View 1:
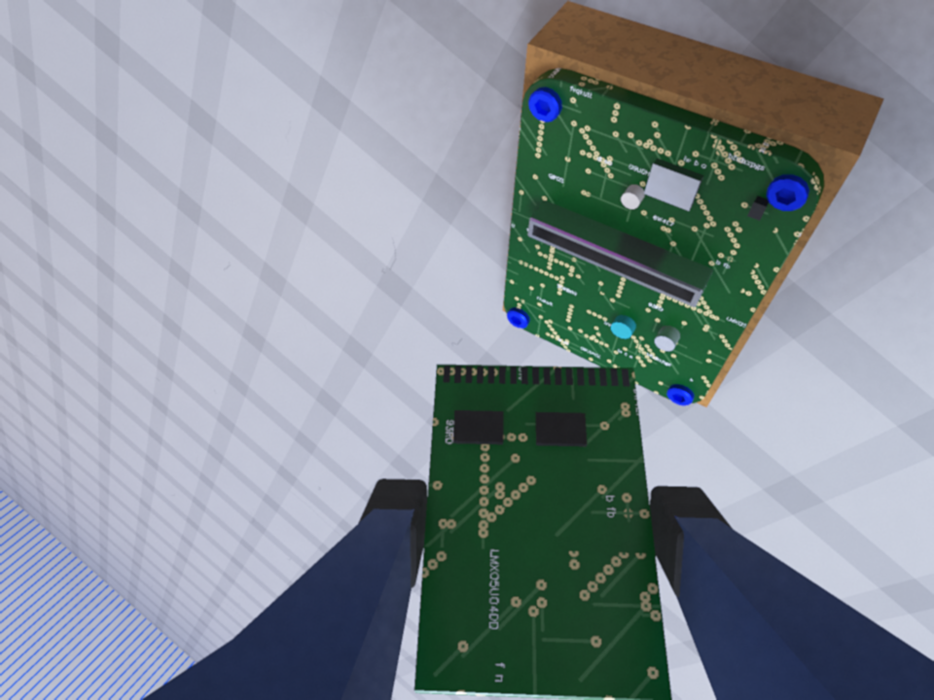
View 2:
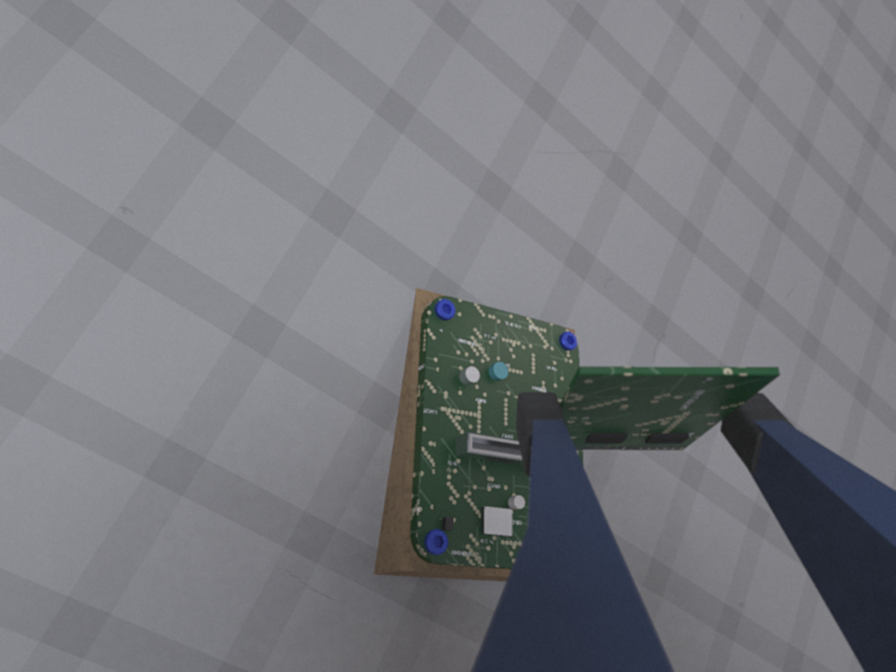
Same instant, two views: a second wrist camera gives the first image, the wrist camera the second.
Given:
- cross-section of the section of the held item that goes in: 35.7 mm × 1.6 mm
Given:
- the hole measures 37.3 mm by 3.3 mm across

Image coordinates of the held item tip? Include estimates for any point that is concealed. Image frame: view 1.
x=534, y=367
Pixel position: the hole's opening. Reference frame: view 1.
x=609, y=262
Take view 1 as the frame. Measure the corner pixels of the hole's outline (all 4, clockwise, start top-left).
x=533, y=224, x=695, y=293, x=690, y=303, x=532, y=234
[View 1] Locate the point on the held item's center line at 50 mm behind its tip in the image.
x=541, y=668
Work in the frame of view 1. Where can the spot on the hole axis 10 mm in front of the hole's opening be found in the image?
x=589, y=293
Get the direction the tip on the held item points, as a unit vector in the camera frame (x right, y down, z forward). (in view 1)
[0.04, -0.84, 0.54]
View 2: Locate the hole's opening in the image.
x=526, y=451
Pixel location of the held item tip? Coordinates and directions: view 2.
x=610, y=447
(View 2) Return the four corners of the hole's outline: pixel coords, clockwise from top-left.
x=472, y=436, x=576, y=453, x=576, y=464, x=472, y=448
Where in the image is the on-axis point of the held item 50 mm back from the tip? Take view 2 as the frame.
x=673, y=377
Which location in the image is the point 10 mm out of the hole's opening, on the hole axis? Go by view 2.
x=547, y=445
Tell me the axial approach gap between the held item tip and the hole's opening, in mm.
35 mm
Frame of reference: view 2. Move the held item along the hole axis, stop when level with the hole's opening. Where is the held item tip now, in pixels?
x=526, y=466
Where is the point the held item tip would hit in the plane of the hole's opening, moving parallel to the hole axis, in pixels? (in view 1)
x=613, y=247
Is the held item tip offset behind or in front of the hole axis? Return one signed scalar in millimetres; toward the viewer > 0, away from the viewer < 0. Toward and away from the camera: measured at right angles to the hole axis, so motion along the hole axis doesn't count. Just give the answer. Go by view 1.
+4
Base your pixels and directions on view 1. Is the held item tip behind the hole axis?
No
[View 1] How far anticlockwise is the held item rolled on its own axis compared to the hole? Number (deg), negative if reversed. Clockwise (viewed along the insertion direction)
+1
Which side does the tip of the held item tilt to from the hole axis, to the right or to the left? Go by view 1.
Left
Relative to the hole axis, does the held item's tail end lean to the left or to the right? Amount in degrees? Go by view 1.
Right, 29°
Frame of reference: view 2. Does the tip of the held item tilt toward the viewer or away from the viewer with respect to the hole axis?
Away
